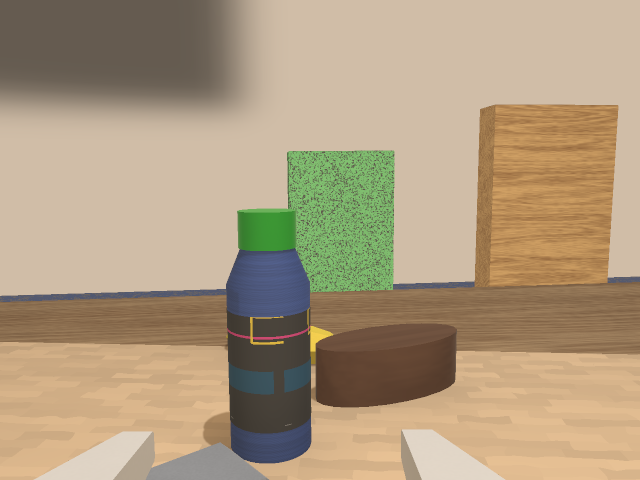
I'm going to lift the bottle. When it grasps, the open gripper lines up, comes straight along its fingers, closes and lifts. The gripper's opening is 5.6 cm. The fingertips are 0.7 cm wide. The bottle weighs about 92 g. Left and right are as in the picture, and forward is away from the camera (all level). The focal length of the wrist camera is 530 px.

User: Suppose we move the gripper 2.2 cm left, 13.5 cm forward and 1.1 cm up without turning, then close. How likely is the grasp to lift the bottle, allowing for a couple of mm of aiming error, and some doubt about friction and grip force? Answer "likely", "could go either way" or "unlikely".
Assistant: could go either way

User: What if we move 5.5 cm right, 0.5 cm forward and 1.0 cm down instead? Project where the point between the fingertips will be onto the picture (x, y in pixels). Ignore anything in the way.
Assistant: (511, 473)

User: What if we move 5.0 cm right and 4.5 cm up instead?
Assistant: (507, 247)

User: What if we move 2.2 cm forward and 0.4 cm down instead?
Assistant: (282, 416)

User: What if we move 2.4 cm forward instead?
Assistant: (284, 399)
